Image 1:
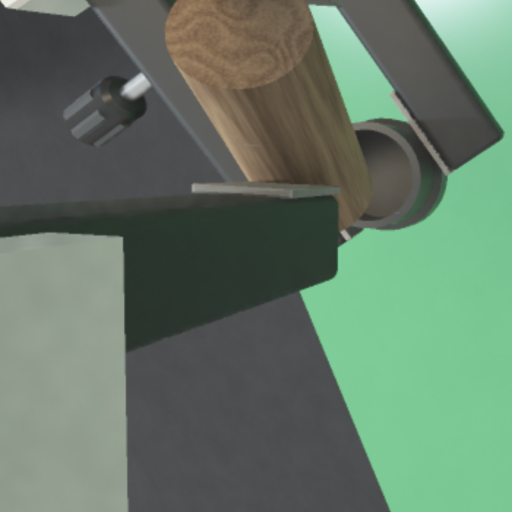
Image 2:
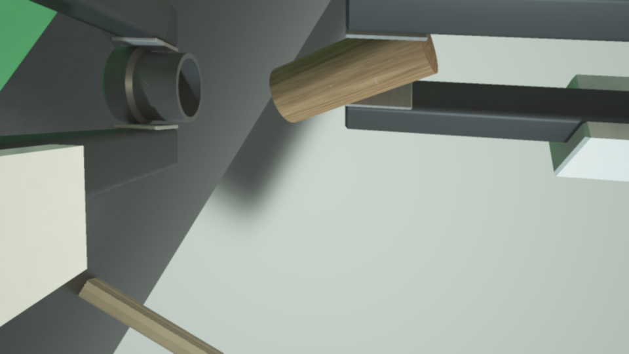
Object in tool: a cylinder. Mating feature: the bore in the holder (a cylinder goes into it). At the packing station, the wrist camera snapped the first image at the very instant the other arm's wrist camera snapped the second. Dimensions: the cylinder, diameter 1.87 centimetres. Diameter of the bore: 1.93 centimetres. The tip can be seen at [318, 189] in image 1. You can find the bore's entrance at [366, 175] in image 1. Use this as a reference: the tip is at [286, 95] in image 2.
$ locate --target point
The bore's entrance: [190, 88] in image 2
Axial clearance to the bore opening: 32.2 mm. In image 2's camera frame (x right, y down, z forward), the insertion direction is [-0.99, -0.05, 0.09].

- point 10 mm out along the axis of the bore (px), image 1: [353, 176]
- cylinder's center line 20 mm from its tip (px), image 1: [291, 133]
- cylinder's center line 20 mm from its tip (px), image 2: [339, 74]
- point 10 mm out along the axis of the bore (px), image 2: [219, 89]
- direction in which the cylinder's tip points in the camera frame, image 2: [-0.85, 0.23, 0.47]
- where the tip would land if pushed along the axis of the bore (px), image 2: [192, 91]
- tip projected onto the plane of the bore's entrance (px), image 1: [367, 185]

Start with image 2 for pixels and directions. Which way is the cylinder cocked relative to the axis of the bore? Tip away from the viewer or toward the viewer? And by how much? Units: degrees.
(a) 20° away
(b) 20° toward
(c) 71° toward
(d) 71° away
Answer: a

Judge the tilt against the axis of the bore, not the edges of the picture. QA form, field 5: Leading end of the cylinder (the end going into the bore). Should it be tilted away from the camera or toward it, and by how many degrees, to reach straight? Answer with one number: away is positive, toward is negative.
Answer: -20°

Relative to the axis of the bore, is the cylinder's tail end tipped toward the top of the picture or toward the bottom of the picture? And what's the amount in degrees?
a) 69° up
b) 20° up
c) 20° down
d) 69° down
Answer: b

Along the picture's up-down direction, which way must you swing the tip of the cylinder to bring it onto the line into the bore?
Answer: Upward

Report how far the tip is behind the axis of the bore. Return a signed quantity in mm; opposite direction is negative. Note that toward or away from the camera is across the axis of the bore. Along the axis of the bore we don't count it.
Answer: 1.6

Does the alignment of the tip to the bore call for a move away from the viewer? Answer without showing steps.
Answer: no

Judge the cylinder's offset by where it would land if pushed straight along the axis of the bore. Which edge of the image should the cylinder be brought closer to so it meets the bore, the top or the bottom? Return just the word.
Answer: top

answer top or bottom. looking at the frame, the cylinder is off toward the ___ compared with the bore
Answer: bottom

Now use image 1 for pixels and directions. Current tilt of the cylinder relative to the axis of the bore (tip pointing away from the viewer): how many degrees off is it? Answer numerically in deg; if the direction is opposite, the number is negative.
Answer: 8

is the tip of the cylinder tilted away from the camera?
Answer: yes
